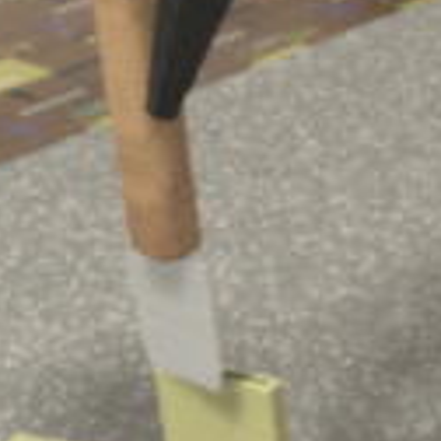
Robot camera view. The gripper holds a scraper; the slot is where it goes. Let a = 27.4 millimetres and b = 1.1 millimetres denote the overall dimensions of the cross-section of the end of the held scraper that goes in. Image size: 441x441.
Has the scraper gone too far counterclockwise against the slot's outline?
No
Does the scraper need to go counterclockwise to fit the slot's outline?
Yes
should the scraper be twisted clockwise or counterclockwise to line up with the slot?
counterclockwise
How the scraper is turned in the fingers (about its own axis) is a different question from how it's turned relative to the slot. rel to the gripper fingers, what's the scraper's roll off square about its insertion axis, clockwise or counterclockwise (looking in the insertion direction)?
counterclockwise
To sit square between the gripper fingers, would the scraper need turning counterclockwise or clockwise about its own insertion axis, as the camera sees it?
Clockwise
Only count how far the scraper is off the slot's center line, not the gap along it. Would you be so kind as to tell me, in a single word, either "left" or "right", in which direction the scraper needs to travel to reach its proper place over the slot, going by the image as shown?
right
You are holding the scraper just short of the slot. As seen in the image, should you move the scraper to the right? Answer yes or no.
Yes
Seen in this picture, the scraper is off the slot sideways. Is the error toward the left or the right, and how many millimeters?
Toward the left, 7.6 mm
